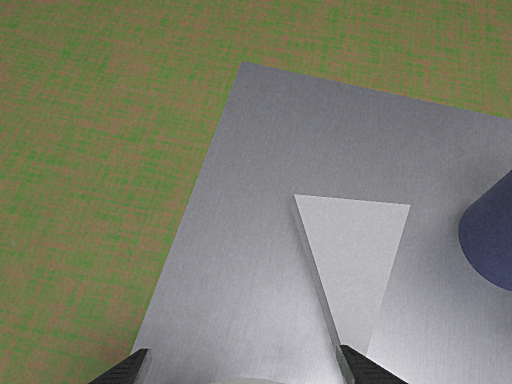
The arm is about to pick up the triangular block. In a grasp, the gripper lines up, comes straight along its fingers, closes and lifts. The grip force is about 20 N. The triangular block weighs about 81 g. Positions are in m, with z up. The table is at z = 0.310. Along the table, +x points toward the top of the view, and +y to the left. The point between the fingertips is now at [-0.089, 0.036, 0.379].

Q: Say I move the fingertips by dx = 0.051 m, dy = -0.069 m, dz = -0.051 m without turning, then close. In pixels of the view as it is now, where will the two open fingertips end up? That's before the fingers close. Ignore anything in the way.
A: [294, 273] and [425, 271]

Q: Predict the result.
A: It's held firmly, and lifts cleanly.
